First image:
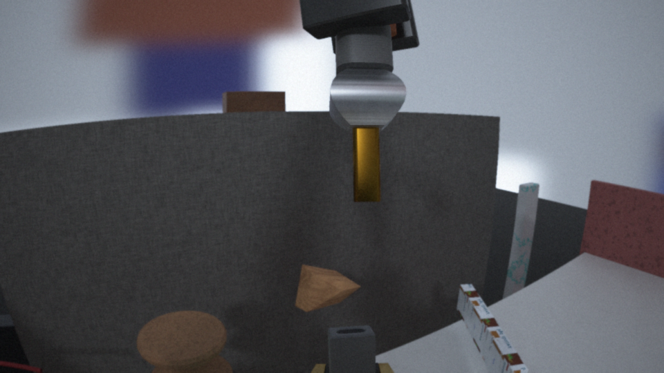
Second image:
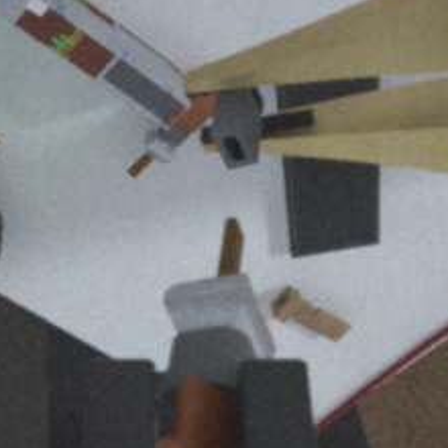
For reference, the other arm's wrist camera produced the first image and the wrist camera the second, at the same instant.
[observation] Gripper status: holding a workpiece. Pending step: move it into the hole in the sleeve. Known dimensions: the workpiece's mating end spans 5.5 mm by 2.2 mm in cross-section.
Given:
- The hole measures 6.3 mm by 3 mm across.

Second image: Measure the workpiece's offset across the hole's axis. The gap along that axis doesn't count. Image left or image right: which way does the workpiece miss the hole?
Image right

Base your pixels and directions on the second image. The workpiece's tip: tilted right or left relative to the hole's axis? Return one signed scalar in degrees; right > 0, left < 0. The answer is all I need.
+1

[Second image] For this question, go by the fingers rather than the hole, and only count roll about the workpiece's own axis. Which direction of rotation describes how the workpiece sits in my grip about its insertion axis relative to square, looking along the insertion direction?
Counterclockwise

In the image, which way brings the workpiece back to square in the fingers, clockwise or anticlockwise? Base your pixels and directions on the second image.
clockwise

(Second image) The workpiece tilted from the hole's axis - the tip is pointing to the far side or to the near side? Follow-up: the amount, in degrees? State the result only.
Far side, 1°

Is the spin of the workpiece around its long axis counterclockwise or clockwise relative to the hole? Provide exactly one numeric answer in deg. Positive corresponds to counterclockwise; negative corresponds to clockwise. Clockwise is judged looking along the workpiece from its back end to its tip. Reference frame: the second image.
-3

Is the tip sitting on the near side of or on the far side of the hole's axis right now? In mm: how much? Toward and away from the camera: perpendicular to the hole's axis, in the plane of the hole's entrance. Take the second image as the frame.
Near side, 5 mm

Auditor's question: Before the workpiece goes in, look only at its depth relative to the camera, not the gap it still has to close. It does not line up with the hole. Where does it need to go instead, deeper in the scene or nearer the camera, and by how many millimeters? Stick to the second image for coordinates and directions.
Deeper in the scene, 5 mm

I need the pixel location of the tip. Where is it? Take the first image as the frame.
[367, 201]

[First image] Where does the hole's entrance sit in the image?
[350, 330]

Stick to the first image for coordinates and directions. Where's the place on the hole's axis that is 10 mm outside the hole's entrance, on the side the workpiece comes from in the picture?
[349, 286]

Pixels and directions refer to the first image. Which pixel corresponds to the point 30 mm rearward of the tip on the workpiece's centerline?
[363, 61]

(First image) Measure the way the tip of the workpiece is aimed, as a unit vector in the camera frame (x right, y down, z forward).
[0.01, 1.00, -0.07]

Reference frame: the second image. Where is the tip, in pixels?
[235, 229]

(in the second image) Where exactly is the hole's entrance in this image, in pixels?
[234, 149]

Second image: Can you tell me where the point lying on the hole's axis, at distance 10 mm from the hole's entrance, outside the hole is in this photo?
[229, 181]

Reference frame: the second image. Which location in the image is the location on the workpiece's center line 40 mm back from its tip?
[205, 428]

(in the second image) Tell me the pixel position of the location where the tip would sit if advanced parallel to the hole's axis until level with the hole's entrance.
[246, 130]

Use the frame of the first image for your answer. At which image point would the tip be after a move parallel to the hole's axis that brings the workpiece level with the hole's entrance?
[370, 335]

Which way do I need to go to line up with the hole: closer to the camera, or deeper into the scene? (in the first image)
Deeper into the scene.

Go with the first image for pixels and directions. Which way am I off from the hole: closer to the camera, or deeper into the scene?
Closer to the camera.

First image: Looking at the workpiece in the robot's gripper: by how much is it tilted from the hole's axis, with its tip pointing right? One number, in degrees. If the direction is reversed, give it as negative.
-1
